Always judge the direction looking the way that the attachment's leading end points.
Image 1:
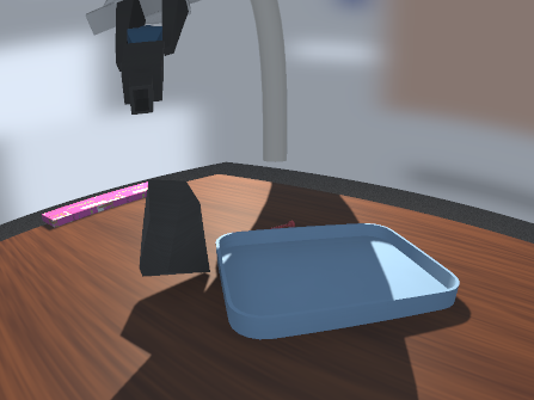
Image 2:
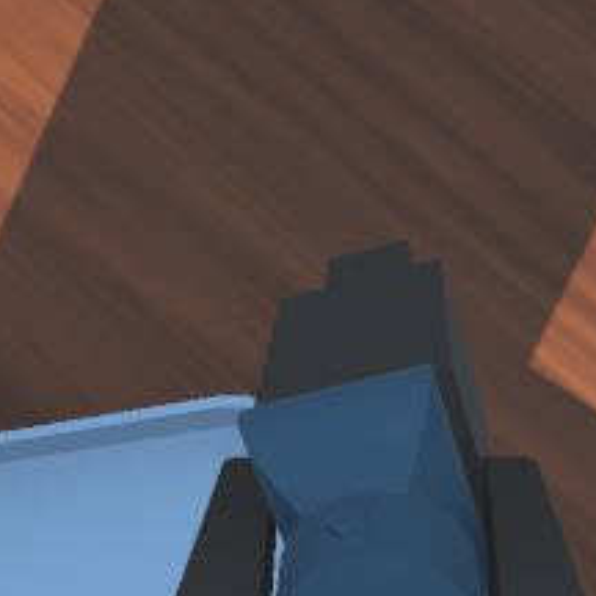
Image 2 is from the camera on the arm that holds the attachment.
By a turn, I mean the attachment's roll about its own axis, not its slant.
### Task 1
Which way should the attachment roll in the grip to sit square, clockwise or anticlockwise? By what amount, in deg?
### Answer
Clockwise, 16°
